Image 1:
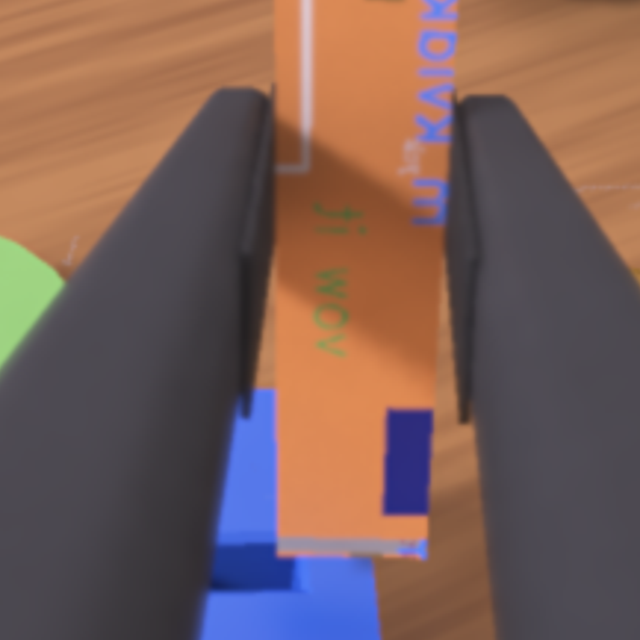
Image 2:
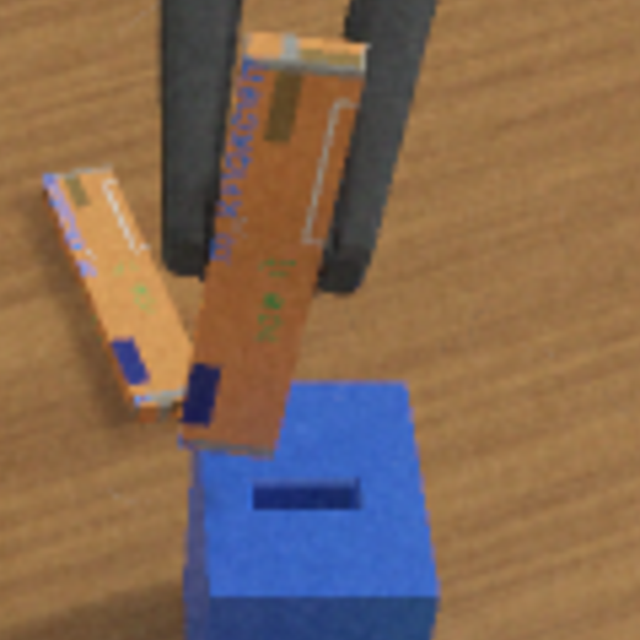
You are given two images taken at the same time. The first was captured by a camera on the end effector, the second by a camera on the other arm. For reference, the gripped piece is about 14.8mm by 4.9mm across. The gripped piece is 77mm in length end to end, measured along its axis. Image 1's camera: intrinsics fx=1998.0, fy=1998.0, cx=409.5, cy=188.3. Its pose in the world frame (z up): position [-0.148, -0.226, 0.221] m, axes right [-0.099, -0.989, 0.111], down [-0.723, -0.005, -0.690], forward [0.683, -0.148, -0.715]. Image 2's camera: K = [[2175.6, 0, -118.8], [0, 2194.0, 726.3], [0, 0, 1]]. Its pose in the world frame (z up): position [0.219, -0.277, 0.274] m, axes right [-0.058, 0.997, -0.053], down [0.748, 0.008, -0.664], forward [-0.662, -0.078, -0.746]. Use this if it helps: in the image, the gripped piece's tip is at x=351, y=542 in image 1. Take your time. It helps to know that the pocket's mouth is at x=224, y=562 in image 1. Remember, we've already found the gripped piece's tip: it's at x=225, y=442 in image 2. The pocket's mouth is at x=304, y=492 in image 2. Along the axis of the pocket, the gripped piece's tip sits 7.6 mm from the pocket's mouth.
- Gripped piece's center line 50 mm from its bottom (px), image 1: x=362, y=126
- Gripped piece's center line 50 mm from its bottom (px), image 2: x=273, y=208
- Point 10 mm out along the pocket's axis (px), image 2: x=310, y=442
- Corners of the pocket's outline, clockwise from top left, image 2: x=251, y=479, x=354, y=479, x=357, y=505, x=253, y=505
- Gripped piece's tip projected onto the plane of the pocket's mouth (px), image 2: x=222, y=480
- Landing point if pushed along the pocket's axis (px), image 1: x=345, y=583

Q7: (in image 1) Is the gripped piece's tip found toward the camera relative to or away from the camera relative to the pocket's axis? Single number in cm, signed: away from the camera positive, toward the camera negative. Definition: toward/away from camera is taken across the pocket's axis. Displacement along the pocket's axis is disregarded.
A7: -0.09

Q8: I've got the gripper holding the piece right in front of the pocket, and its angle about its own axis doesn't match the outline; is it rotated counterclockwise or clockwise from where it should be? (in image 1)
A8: It's rotated 6.2° clockwise from where it should be.

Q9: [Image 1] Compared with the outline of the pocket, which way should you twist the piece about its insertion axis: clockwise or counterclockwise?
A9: Twist it counterclockwise.

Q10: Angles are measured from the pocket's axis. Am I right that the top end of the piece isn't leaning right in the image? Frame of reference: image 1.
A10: Yes

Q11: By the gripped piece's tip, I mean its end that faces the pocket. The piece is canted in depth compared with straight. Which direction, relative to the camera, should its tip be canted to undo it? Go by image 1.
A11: Away from the camera

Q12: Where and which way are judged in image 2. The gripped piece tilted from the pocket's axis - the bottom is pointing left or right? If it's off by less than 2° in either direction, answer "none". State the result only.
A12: Left

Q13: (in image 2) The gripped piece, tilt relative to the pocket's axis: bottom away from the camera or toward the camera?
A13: Away
